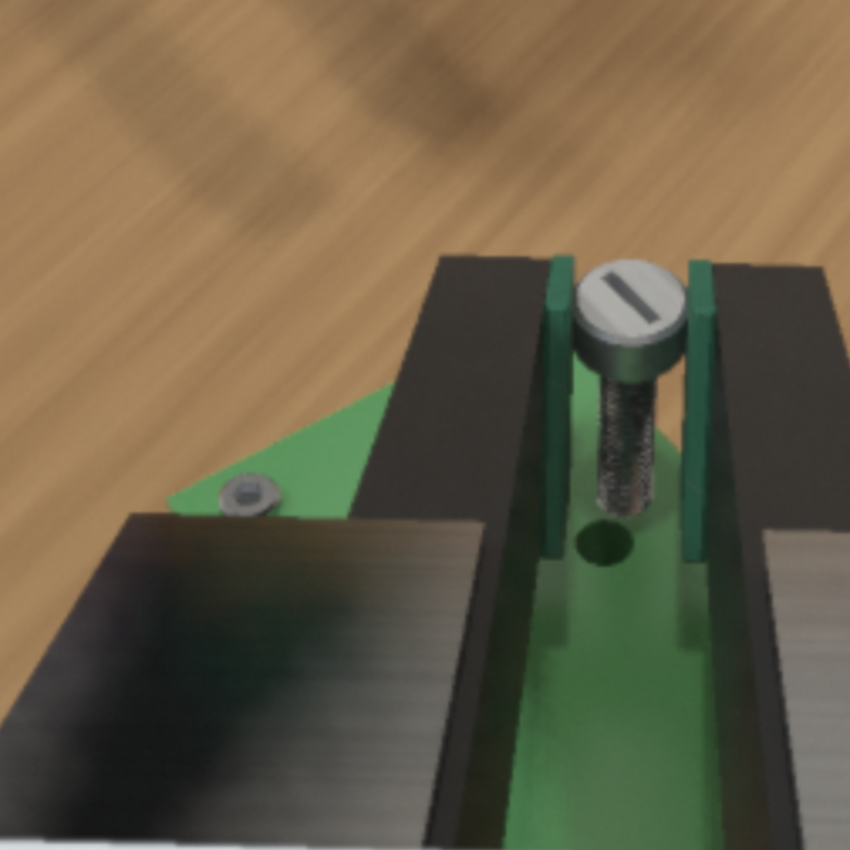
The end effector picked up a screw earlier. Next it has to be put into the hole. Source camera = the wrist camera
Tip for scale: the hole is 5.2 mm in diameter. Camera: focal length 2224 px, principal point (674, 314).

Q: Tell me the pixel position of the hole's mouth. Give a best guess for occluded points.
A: (604, 543)
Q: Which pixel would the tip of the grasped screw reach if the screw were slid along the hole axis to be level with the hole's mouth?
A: (623, 519)
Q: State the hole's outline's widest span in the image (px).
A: 59
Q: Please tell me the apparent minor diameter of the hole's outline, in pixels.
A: 47
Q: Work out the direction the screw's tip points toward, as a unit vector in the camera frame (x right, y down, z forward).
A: [-0.04, 0.69, 0.72]
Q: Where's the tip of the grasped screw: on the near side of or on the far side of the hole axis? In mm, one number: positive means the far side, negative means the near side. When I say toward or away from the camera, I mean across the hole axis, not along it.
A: 3
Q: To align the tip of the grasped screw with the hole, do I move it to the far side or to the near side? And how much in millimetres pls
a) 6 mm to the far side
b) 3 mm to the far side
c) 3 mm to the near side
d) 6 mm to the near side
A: c
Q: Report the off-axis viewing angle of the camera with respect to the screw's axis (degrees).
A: 39
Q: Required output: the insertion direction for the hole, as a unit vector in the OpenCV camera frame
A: [-0.04, 0.69, 0.72]
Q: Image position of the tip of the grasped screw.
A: (624, 497)
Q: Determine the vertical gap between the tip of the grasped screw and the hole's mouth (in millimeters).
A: 3
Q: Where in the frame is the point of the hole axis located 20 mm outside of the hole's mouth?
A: (607, 390)
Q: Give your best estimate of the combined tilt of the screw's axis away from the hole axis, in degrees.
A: 0
